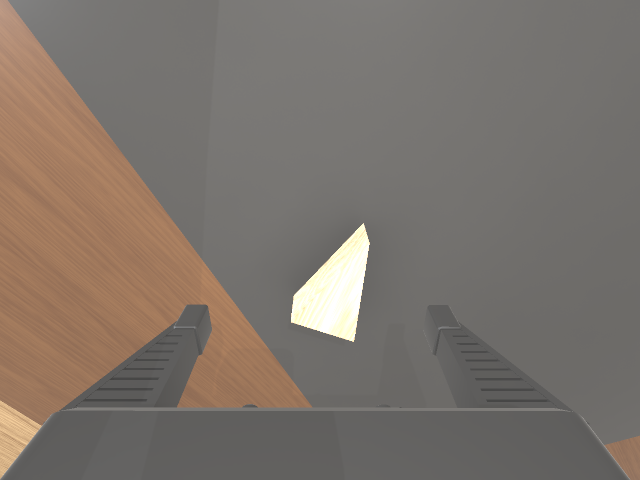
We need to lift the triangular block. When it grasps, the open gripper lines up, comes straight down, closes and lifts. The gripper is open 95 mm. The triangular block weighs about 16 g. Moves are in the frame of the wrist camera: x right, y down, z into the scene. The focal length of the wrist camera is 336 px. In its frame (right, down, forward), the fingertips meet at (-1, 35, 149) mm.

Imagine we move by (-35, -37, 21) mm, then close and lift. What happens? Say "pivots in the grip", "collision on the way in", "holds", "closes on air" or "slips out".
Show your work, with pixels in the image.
Open fingertips: (155, 235) and (343, 235)
Their height above the table: 14 mm
Way in: a finger hits the triangular block at (361, 257).
Answer: collision on the way in

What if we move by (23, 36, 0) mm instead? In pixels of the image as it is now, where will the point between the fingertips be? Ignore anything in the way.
(369, 398)

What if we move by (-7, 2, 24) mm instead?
(304, 311)

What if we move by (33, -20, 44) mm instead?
(375, 265)

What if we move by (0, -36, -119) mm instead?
(309, 224)

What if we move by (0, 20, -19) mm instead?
(317, 381)

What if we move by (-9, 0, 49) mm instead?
(303, 298)
